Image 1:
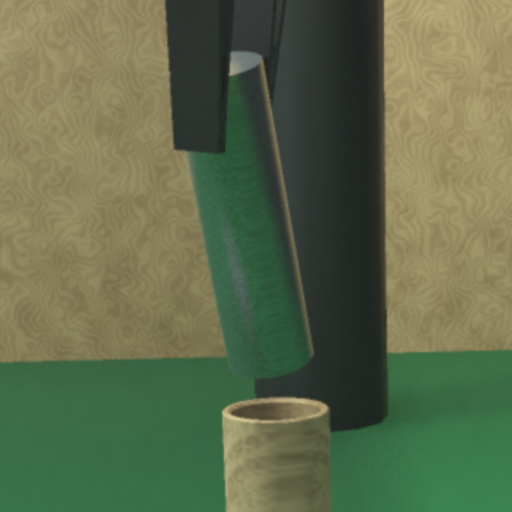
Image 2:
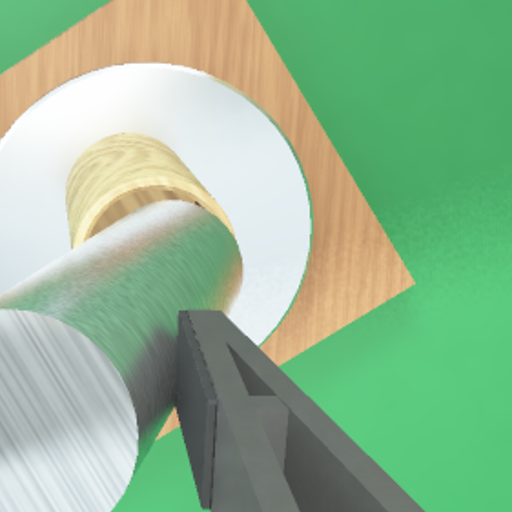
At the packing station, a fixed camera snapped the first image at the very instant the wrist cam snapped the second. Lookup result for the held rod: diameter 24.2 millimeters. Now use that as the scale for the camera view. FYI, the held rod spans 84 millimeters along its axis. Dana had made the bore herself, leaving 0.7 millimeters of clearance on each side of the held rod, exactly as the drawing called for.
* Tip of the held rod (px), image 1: (271, 358)
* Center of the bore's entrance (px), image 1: (275, 409)
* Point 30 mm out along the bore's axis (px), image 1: (272, 304)
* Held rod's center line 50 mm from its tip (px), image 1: (239, 192)
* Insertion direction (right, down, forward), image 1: [0.01, 0.97, 0.24]
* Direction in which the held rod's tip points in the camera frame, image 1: [0.13, 0.86, 0.49]
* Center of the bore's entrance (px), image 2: (155, 258)
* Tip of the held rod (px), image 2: (171, 270)
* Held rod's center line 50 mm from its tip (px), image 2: (101, 342)
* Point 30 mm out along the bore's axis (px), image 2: (174, 302)
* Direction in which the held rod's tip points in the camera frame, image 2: [0.29, -0.19, 0.94]
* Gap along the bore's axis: 14.5 mm
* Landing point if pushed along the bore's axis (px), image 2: (162, 251)
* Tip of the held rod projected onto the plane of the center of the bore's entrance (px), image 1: (272, 407)

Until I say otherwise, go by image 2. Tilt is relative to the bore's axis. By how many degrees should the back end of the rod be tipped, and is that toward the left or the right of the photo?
17°, toward the right.

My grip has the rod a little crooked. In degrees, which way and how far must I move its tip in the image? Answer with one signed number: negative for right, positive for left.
17°

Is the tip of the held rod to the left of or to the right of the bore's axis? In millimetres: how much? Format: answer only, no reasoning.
Right, 1.3 mm

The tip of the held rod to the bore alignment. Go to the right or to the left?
Left

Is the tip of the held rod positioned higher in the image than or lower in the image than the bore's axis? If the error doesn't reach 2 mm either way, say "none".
none

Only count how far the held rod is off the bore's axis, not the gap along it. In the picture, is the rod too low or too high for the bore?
It's too high in the picture.

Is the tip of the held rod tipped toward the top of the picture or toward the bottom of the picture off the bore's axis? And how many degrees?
Down, 3 degrees

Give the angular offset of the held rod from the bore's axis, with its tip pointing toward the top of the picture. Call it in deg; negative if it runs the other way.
-3
